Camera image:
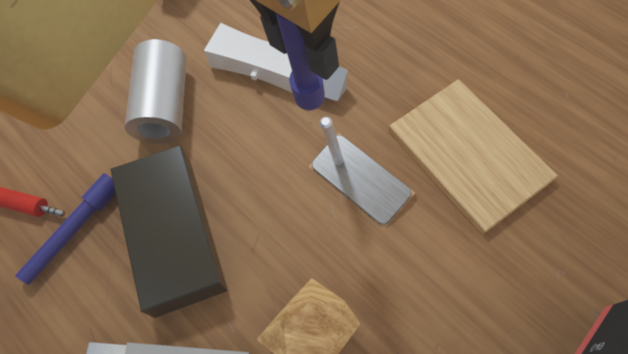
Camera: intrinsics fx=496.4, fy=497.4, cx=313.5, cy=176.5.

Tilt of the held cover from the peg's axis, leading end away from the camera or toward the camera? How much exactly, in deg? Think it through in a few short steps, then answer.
If it were straight, the held cover would be seen about 27° from end-on
It's seen about 22° from end-on
Its rear end leans 27 - 22 = 5° toward the camera, so its leading end points away from the camera
Final answer: away, 5°
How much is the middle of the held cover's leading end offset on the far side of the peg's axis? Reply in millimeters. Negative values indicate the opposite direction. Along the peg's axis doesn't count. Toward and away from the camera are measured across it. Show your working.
Leading end at (309, 96), peg at (325, 121)
Gap along the axis ≈ 25.5 mm
Pushed straight on, it lands at (318, 120)
Its miss has a component of 2.8 px away from the camera
Scale that way ≈ 2.03 px/mm
Offset = 2.8 / 2.03 = 1.4 mm
Final answer: 1.4
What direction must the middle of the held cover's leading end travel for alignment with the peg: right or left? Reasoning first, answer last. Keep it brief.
Leading end at (309, 96), peg at (325, 121)
Gap along the axis ≈ 25.5 mm
Pushed straight on, it lands at (318, 120)
Its miss has a component of 6.2 px left
Scale that way ≈ 2.22 px/mm
Offset = 6.2 / 2.22 = 2.8 mm
Final answer: right
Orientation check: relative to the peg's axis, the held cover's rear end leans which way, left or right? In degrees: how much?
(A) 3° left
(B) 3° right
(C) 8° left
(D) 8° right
B
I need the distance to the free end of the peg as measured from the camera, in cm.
22.6 cm
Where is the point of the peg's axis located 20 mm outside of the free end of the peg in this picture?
(319, 102)
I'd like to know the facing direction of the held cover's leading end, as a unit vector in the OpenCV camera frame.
[0.07, 0.20, 0.98]
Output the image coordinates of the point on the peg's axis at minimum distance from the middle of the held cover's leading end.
(317, 96)
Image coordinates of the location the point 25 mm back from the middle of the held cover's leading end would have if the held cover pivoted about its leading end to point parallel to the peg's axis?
(298, 65)
